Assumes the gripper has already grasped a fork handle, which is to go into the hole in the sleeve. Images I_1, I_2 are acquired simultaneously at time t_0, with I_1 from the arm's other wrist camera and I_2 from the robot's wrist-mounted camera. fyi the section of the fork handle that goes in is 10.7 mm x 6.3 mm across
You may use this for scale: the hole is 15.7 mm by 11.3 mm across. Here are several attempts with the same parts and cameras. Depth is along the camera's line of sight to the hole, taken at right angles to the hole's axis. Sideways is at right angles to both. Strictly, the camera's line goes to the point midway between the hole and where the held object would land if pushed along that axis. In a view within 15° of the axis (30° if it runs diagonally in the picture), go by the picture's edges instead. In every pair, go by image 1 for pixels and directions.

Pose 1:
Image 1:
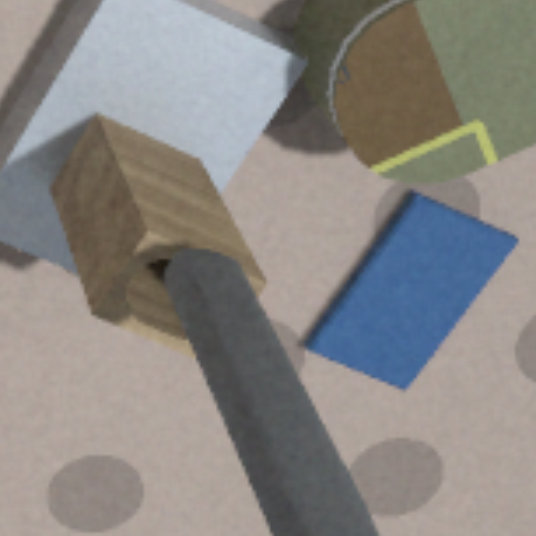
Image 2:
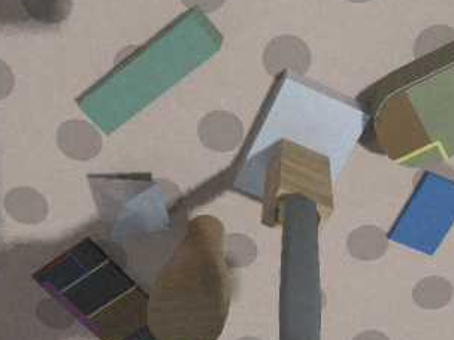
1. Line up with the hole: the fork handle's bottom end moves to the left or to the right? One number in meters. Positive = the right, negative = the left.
-0.0042
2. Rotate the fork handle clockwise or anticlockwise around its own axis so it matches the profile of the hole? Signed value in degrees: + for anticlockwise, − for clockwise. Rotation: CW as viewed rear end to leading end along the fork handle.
-25.5
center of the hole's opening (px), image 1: (179, 299)
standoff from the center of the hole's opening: 0.0022 m

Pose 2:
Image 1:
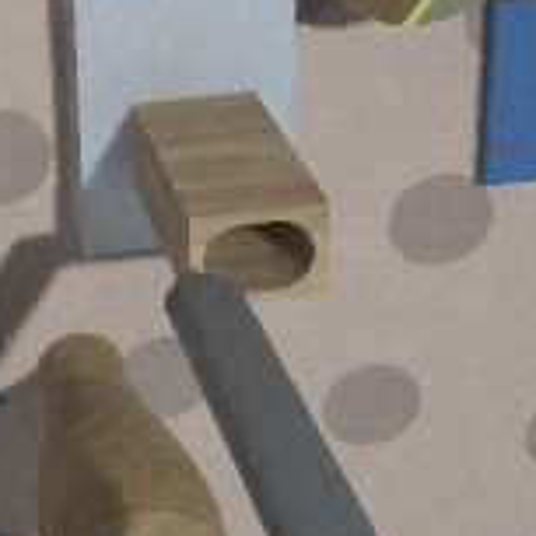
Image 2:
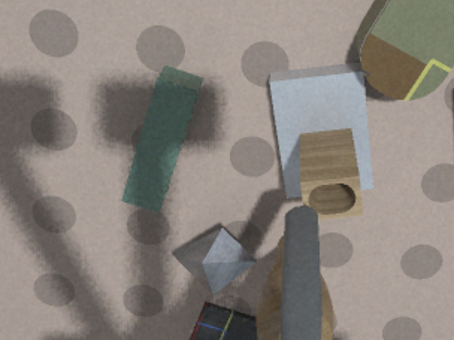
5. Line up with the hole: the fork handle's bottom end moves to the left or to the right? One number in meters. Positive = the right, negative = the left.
+0.0094
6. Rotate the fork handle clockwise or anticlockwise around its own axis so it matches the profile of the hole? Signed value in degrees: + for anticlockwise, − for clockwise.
0.0
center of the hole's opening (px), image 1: (259, 257)
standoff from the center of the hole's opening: 0.0059 m

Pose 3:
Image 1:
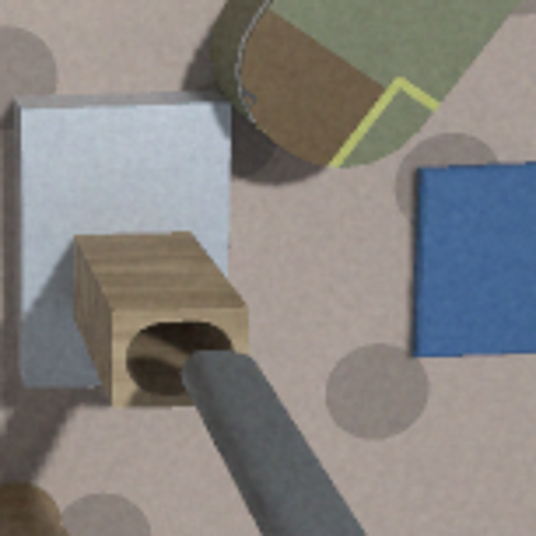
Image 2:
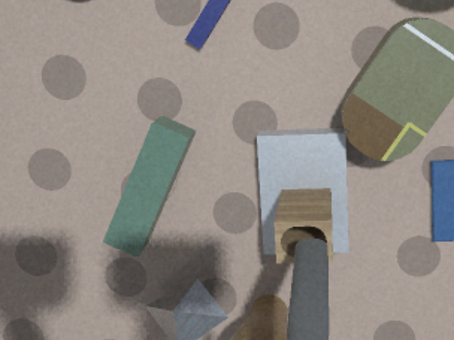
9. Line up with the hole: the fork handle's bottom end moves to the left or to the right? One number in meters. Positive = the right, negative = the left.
-0.0038
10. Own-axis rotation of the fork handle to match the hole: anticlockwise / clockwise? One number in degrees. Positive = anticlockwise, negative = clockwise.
+2.7
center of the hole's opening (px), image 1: (179, 358)
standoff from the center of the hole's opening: 0.0076 m

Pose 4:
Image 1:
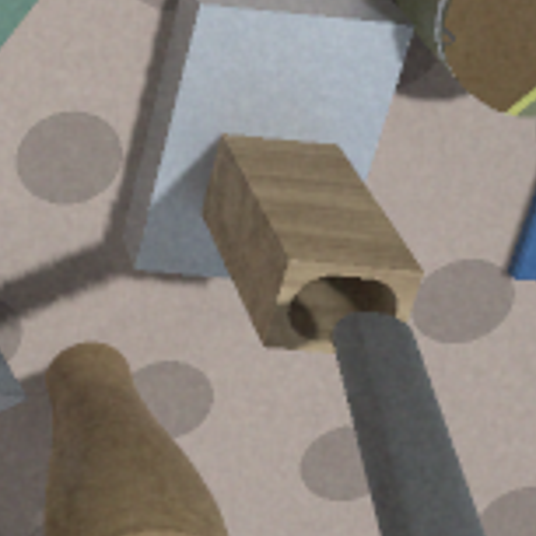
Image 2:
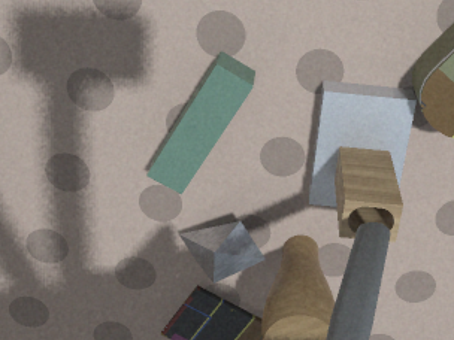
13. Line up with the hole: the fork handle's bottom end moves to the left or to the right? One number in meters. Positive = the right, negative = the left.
-0.0021
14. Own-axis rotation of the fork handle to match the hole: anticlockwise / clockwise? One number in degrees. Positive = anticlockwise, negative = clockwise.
-6.1
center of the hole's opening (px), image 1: (342, 310)
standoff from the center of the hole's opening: 0.0084 m

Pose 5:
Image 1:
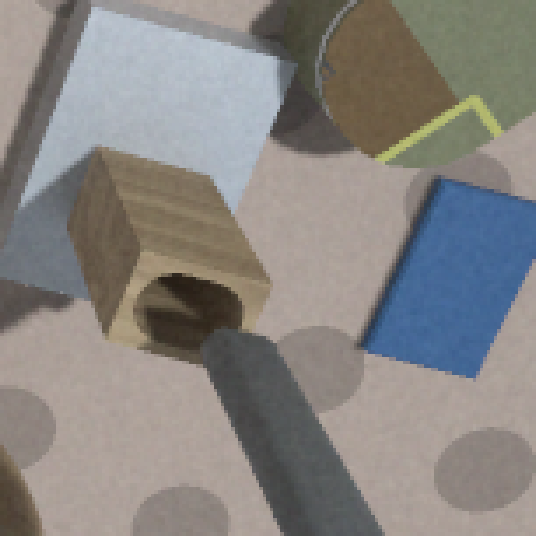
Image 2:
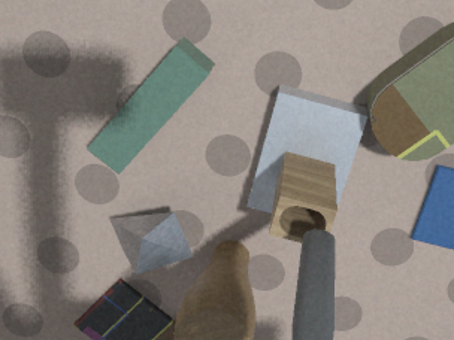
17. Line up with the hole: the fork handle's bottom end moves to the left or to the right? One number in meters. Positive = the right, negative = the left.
-0.0038
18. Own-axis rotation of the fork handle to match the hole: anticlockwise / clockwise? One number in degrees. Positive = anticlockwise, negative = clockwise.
-8.6
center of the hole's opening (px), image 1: (188, 313)
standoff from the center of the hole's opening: 0.0040 m
